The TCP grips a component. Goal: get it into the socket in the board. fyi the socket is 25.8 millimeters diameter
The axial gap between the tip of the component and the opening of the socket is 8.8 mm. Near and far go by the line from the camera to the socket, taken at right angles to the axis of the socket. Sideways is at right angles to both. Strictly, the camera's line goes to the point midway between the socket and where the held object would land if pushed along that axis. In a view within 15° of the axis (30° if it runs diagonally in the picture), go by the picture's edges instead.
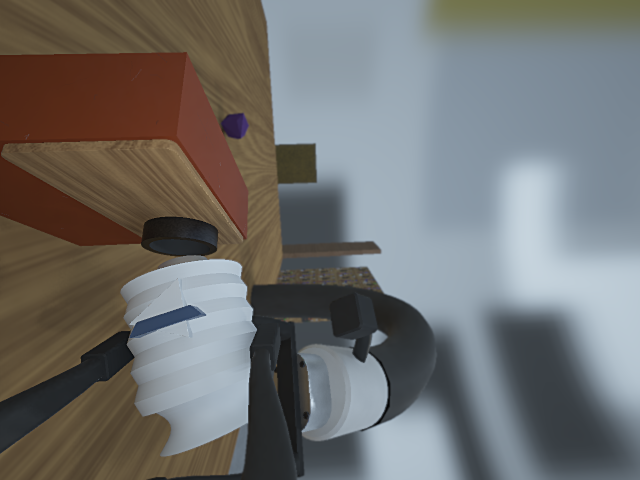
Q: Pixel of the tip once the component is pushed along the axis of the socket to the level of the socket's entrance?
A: x=185, y=246
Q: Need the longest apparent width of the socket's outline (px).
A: 61 px
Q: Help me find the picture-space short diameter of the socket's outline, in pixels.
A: 15 px
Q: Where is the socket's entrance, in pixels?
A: x=180, y=247
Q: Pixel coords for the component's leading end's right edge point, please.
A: x=207, y=260
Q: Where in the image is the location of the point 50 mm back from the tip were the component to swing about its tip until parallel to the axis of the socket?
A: x=171, y=386
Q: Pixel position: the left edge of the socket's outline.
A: x=149, y=245
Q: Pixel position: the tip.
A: x=183, y=264
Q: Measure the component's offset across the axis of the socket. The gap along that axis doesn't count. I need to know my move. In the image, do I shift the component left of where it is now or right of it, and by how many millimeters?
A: Left of it, 1.7 mm
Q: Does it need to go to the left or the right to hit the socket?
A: left
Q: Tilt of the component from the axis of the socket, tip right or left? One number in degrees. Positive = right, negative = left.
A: -14.3
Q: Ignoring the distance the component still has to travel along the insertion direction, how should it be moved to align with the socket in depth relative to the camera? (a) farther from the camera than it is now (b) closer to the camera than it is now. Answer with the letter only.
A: a
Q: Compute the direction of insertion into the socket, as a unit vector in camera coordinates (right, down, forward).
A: [-0.05, -0.95, 0.31]
